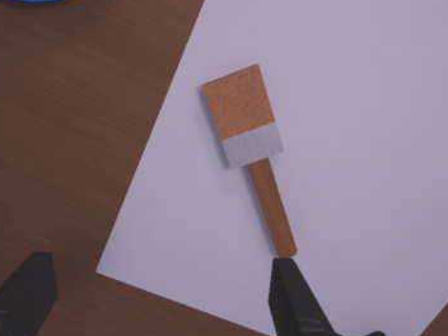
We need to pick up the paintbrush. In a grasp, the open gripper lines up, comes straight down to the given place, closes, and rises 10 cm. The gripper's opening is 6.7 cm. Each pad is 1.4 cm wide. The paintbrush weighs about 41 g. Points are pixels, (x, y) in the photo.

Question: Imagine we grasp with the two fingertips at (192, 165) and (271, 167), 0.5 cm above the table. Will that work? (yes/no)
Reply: no
